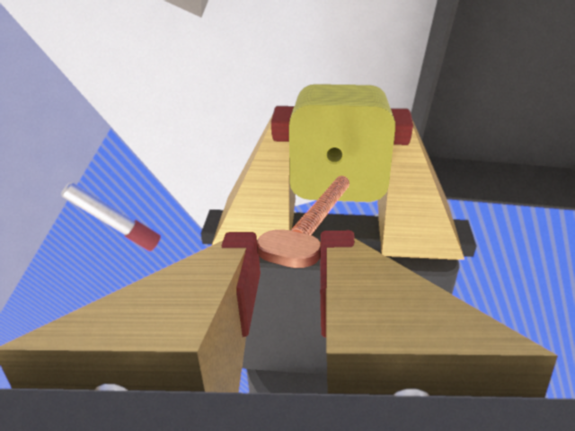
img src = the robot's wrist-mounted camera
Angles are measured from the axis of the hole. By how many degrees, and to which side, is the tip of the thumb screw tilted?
19° to the right
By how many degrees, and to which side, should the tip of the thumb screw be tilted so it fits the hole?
19° to the left
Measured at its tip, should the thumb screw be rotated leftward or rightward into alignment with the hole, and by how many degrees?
Leftward, 19°
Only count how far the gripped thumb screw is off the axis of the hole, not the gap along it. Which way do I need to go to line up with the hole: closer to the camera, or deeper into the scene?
Closer to the camera.
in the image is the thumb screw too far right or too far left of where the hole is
too far right
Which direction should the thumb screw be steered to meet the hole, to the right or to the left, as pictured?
It should be steered to the left.
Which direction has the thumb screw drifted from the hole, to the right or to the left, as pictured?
It has drifted to the right.
